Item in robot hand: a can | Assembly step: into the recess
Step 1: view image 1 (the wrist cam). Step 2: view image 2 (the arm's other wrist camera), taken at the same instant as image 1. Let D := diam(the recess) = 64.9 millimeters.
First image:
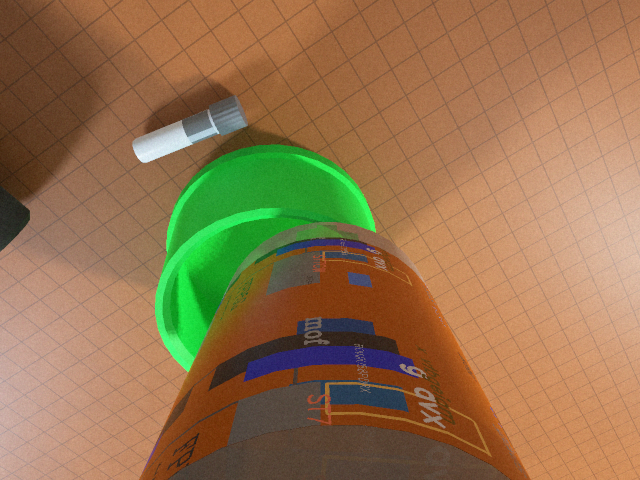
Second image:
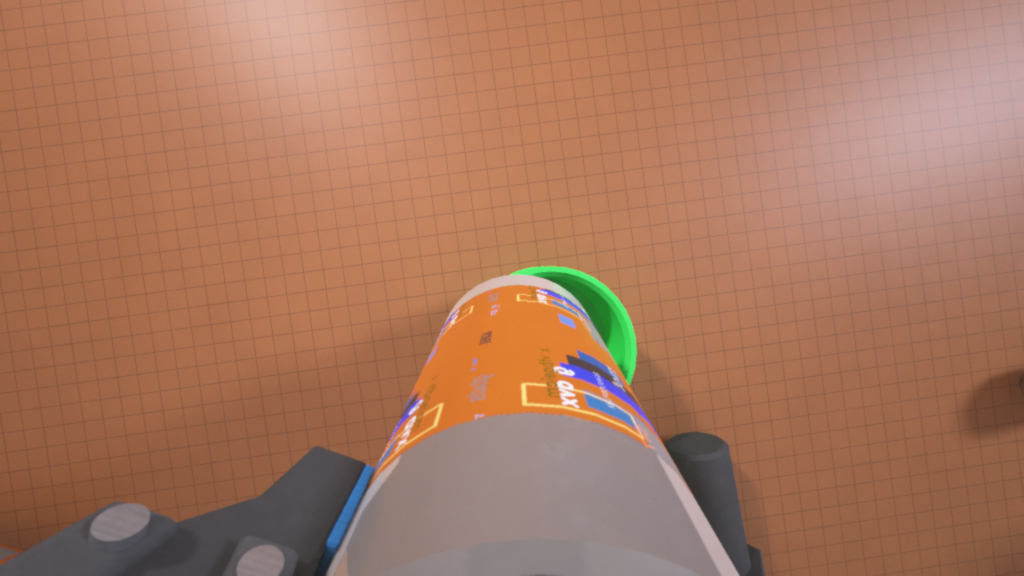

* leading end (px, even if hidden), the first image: (327, 320)
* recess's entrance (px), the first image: (277, 313)
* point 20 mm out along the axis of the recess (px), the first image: (279, 357)
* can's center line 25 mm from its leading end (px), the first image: (328, 362)
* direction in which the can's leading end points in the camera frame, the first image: [-0.01, -0.27, 0.96]
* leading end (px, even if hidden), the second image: (518, 347)
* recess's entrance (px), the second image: (551, 352)
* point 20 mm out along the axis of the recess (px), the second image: (557, 360)
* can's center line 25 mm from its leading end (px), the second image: (519, 377)
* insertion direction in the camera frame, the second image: [-0.02, -0.01, 1.00]
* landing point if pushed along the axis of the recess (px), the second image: (517, 344)
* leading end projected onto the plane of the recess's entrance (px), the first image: (323, 302)

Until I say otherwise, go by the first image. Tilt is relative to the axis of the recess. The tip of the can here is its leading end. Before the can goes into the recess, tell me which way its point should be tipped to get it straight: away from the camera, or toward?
Toward

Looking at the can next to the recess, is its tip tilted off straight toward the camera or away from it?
Its tip is tilted off away from the camera.

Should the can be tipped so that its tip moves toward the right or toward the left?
Its tip should move toward the left.

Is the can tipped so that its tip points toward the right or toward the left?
Its tip points toward the right.

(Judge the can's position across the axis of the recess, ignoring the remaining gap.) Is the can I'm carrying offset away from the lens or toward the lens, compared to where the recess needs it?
It's offset toward the lens.

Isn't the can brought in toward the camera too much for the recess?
Yes

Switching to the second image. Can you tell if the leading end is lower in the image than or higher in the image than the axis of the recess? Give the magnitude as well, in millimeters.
3.4 mm higher

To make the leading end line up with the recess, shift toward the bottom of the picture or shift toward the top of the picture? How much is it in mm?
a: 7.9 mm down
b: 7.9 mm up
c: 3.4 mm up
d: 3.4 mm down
d
